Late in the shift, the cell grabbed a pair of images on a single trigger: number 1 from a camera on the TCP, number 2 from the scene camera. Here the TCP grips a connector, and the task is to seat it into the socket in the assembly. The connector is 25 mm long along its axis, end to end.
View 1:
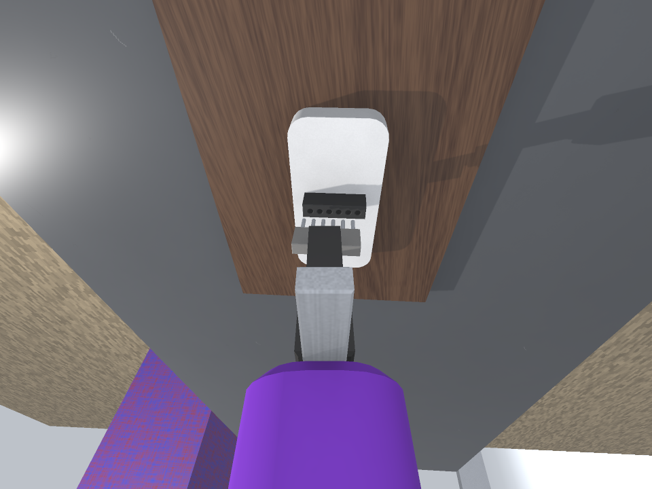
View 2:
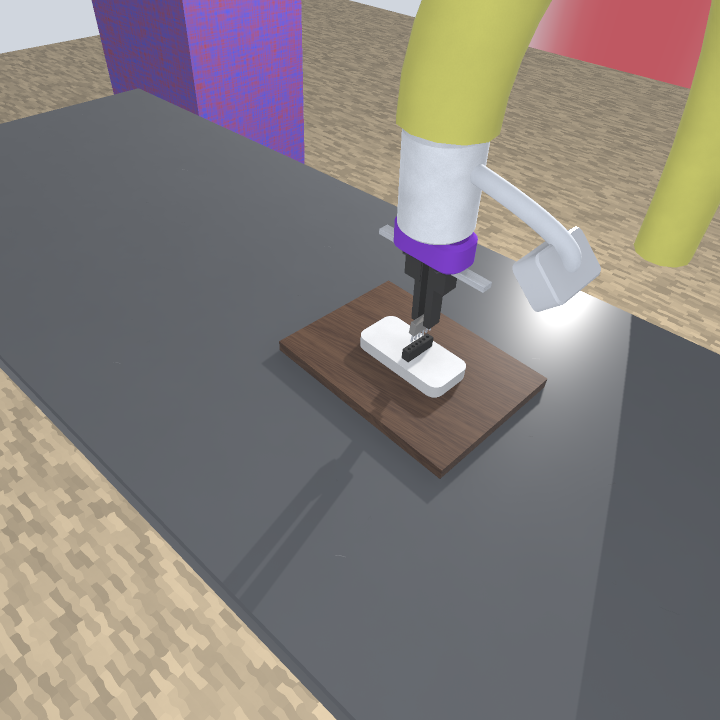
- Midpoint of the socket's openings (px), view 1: [334, 212]
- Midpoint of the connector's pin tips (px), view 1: [328, 220]
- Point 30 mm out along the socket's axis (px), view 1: [331, 251]
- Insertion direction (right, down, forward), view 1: [0.06, -0.69, 0.72]
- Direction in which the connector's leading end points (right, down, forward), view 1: [0.05, -0.63, 0.78]
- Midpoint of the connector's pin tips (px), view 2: [420, 335]
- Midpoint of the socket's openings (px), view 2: [418, 342]
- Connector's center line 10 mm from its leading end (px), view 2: [422, 327]
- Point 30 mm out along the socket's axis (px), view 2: [422, 317]
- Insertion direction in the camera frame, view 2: [-0.05, 0.73, 0.69]
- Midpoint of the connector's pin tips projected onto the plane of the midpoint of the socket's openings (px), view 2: [419, 341]
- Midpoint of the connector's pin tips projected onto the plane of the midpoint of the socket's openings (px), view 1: [329, 213]

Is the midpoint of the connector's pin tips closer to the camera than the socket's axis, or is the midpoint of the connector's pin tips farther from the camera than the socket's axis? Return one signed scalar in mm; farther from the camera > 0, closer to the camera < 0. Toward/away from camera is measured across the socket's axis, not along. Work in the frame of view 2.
2.6

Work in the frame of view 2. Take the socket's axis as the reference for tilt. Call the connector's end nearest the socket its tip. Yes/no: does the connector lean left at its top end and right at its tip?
no
